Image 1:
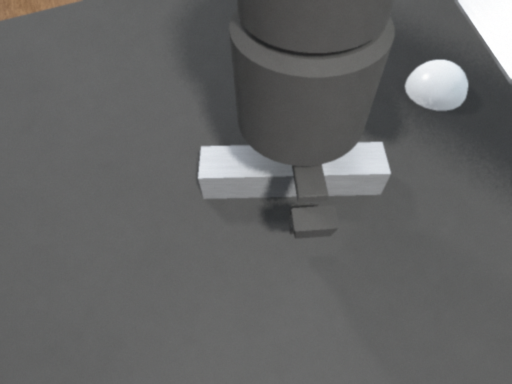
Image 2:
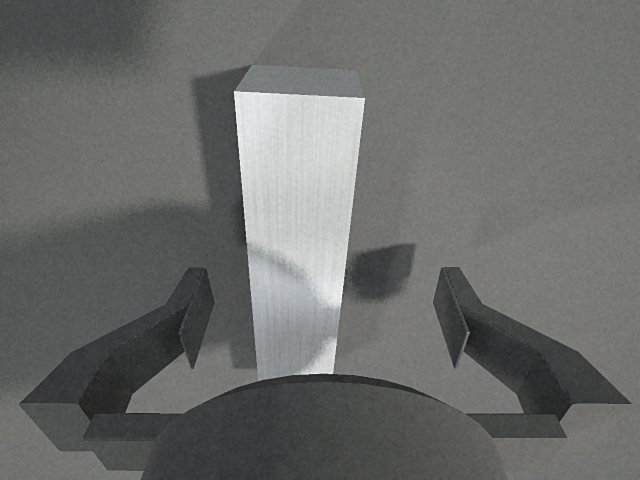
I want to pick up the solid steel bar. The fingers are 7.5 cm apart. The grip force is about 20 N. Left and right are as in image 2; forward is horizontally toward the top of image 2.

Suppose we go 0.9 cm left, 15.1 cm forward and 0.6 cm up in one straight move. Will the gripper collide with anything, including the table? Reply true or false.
false
